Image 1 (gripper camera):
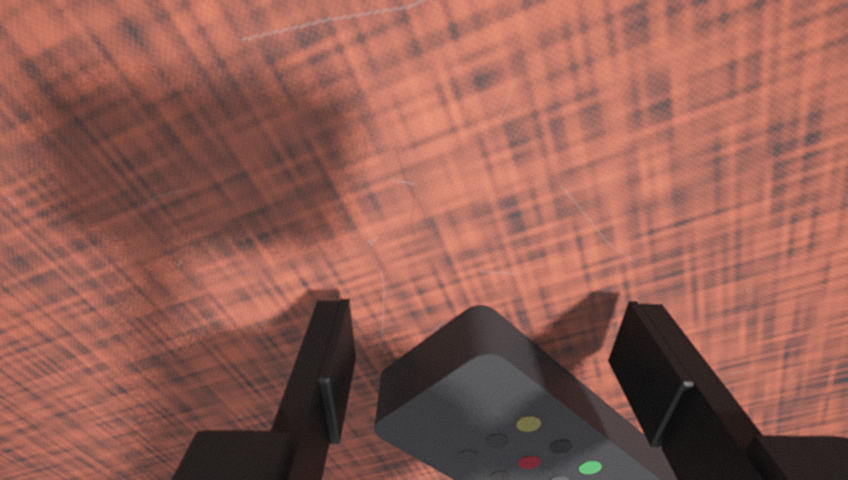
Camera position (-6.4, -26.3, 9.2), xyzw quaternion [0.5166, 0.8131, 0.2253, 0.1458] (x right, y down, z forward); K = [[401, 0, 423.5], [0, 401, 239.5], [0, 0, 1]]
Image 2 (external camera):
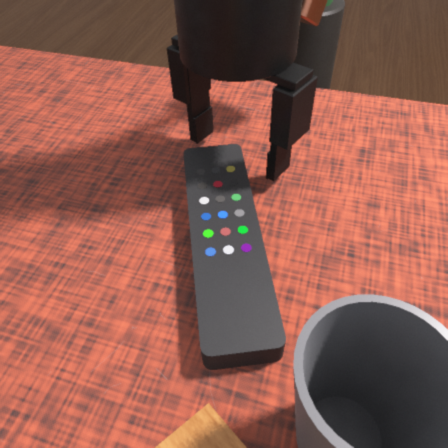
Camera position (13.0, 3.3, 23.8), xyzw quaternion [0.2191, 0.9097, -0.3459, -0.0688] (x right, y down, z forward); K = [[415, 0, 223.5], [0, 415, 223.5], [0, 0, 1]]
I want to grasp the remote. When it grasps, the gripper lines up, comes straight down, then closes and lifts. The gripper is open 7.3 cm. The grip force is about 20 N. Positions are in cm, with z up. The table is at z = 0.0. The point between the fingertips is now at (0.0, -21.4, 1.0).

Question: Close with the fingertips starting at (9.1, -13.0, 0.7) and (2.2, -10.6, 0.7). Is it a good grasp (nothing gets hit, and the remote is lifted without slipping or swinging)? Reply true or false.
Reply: true
